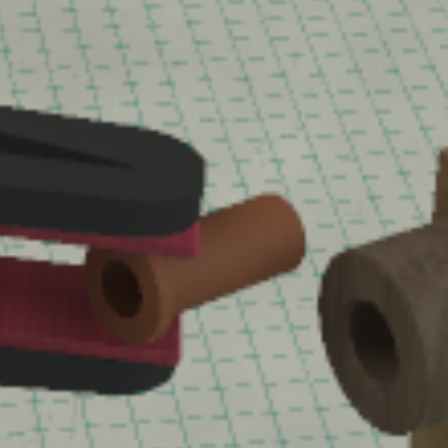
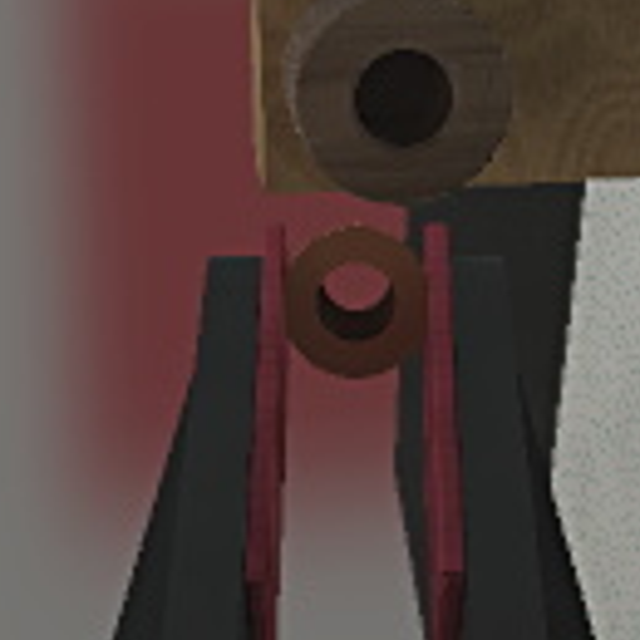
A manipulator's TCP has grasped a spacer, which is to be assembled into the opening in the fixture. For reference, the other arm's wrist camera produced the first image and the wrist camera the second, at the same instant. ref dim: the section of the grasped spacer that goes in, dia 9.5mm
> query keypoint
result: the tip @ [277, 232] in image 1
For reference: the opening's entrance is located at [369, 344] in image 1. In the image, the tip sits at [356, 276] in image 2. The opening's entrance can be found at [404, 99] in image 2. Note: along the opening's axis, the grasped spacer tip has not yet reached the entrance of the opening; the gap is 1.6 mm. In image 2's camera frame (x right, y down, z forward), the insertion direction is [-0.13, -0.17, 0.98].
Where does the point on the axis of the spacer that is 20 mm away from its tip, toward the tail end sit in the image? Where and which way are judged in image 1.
[146, 280]
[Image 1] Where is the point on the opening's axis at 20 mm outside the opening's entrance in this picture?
[217, 396]
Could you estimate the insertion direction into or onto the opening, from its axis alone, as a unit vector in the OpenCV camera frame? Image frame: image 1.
[0.84, -0.28, 0.47]
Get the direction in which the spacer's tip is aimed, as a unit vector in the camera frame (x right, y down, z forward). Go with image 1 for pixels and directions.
[0.71, -0.28, 0.64]
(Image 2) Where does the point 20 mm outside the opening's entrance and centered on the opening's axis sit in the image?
[437, 138]
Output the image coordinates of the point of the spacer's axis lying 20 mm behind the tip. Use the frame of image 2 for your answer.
[355, 297]
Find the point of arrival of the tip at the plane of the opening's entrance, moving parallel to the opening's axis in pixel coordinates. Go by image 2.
[354, 271]
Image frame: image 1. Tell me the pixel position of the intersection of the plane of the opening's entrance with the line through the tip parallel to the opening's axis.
[288, 229]
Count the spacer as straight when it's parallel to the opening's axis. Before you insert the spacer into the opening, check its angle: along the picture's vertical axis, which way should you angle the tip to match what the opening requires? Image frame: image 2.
Up
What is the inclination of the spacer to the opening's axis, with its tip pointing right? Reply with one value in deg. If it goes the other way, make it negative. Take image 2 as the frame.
6
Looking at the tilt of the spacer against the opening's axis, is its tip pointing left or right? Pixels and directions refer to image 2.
Right
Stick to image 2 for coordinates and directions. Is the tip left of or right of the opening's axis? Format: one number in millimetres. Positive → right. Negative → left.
-5.1
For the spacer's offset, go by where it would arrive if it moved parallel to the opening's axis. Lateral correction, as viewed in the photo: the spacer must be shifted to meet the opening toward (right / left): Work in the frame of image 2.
Right
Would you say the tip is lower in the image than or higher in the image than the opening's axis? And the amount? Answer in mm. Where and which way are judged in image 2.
Lower, 17.4 mm
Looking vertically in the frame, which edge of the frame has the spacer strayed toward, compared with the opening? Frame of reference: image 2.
The bottom edge
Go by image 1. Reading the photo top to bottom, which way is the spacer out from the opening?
Toward the top
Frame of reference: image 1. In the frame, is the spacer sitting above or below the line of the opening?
Above
